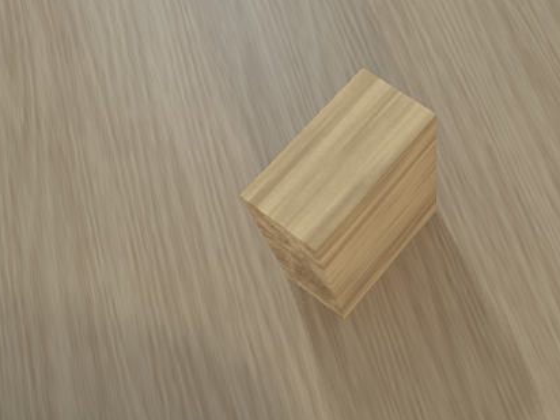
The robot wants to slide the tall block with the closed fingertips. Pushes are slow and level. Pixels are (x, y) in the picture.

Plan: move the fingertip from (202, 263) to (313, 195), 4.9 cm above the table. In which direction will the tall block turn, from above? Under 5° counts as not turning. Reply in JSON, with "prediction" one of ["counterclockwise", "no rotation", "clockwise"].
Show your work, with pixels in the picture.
In the picture, it goes mostly right.
The center of mass is at (353, 203). Projected to the push's height, it's at (345, 174).
The push's line passes through the center of mass.
Pushing right, through the center of mass, slides it with almost no turn.
Answer: {"prediction": "no rotation"}
